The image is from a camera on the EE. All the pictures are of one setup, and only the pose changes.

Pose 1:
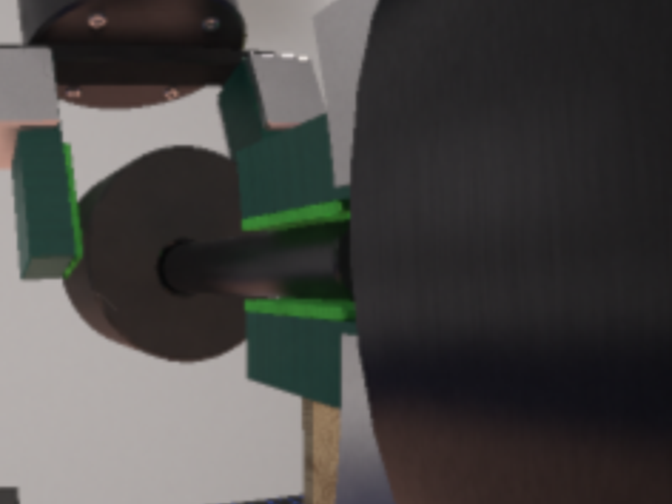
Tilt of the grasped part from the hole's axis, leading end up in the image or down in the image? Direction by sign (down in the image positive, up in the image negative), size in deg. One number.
0

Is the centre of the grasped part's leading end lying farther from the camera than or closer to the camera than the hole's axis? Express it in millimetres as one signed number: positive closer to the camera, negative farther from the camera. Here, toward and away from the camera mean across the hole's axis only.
-0.2

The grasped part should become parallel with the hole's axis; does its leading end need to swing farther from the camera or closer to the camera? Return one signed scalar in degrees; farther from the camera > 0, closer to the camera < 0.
0

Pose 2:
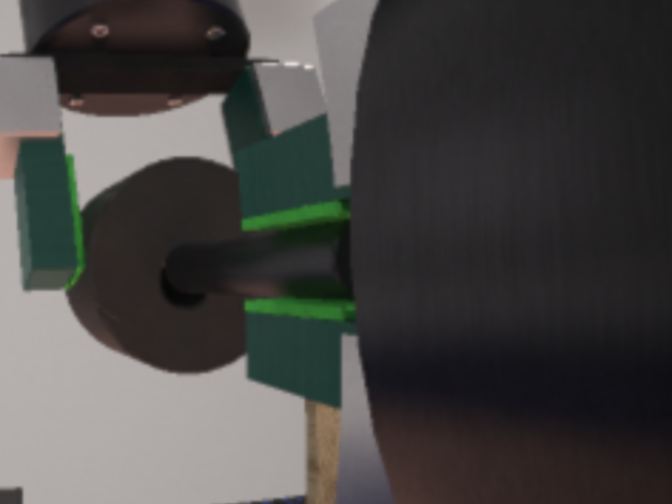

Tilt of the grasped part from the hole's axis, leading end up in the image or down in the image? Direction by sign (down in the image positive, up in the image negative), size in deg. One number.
0

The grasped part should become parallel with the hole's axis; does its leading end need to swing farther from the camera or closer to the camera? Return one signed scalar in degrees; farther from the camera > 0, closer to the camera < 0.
0

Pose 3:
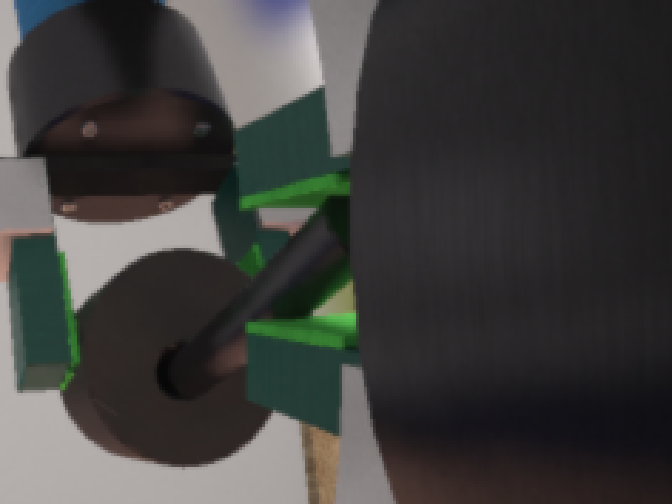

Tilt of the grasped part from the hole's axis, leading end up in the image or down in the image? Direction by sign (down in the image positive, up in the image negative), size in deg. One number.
12

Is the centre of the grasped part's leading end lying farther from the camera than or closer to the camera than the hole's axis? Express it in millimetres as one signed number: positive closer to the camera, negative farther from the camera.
-1.4

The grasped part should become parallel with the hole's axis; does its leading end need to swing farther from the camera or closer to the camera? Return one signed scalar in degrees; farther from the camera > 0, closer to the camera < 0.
2

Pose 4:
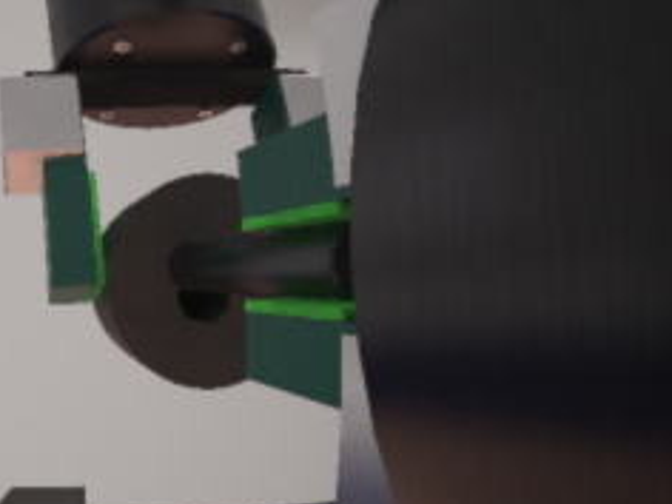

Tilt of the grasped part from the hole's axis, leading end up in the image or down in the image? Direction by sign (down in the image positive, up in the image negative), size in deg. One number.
0

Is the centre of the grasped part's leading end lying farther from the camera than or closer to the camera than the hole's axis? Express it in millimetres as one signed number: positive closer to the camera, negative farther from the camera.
4.6

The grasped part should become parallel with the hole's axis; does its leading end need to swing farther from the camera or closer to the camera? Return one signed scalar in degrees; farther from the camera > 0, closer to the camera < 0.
5

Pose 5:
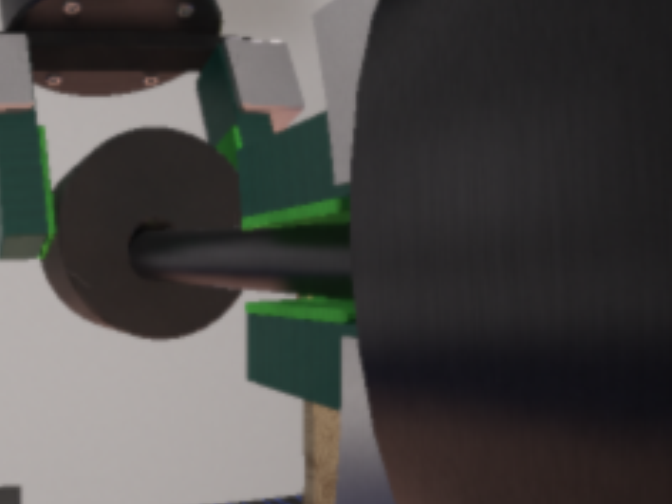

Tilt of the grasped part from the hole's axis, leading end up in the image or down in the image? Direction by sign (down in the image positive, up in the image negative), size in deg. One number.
-4

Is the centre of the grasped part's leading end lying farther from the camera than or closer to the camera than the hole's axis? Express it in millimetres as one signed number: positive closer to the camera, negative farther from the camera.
4.0

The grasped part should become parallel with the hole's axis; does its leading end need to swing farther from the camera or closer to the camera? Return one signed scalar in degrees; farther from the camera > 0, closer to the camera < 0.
11

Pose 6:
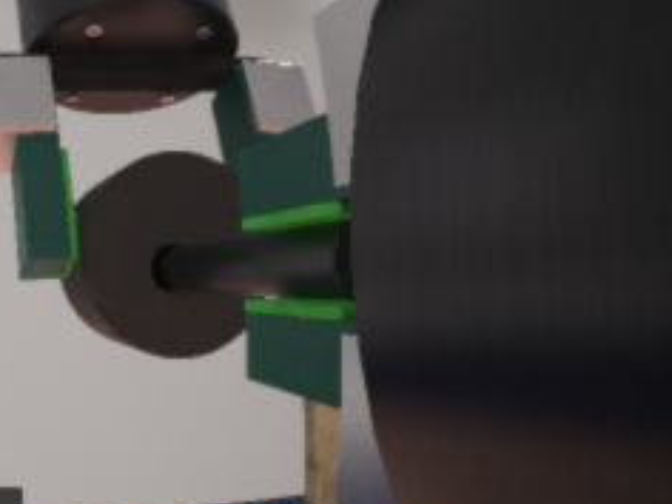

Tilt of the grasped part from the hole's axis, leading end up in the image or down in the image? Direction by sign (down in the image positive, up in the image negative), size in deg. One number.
0

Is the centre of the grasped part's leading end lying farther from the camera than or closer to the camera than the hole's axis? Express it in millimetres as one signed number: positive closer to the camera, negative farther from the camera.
0.0

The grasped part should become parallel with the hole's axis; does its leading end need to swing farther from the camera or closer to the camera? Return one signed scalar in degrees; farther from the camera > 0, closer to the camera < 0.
0

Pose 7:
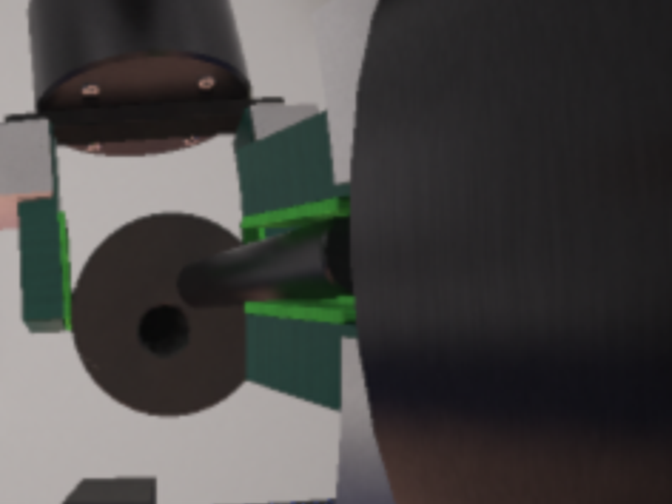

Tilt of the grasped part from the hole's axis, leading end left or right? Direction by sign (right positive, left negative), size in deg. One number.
-9

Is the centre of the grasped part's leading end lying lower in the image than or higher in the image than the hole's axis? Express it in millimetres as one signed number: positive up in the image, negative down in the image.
12.3

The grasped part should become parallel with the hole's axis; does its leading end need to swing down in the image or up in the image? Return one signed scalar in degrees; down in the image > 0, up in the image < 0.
-5

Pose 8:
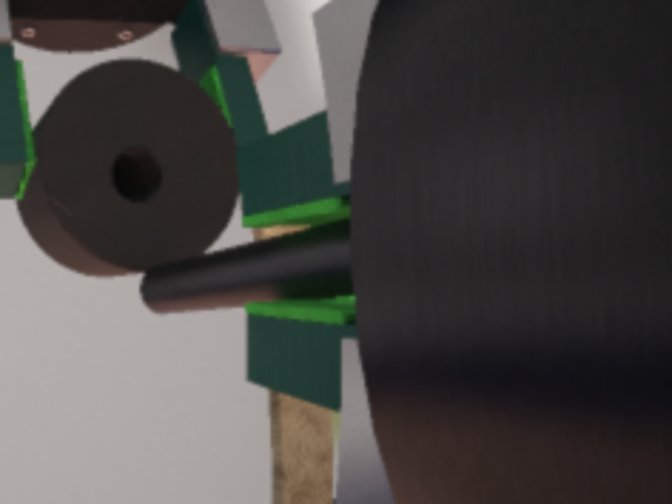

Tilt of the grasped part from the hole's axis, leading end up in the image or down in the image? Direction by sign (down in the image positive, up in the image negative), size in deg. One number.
2

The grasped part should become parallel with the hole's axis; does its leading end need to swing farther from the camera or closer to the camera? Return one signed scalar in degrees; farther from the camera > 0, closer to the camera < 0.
6
